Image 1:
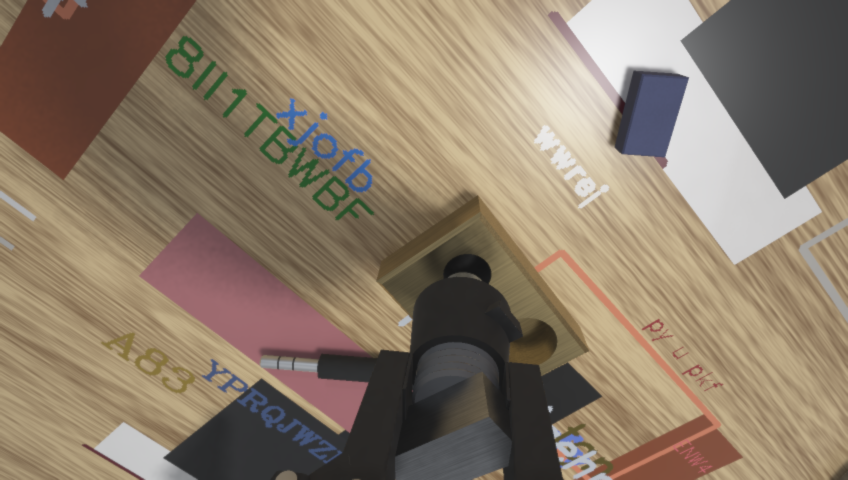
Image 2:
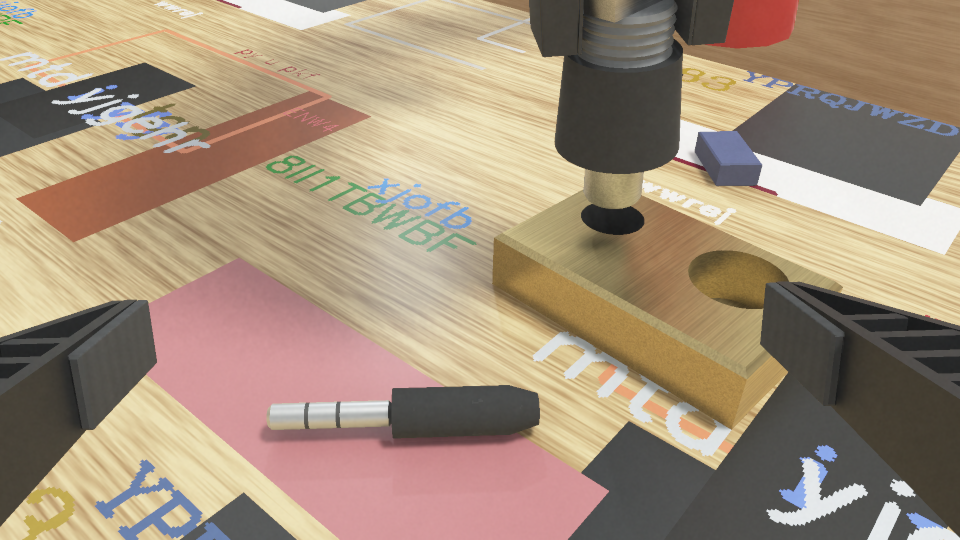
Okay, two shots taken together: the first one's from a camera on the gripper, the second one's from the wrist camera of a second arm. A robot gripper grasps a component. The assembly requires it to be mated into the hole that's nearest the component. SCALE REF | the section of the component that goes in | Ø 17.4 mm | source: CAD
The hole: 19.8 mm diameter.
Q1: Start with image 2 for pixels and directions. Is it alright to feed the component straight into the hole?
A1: Not yet. Swing the component's back end 3° right and 3° to the far side, pivoting on its tip. Shift the component 1 mm right and 2 mm to the far side. Then slide it straight in.
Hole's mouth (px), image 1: [467, 275]
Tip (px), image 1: [463, 289]
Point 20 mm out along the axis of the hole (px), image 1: [469, 302]
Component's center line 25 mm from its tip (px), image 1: [460, 331]
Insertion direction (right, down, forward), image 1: [0.05, -0.45, 0.89]
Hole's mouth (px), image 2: [612, 217]
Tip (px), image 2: [612, 193]
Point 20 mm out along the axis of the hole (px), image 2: [620, 160]
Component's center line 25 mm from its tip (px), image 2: [617, 119]
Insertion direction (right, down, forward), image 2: [-0.02, 0.81, 0.58]
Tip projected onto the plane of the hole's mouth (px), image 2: [608, 220]
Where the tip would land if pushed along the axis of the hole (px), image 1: [463, 277]
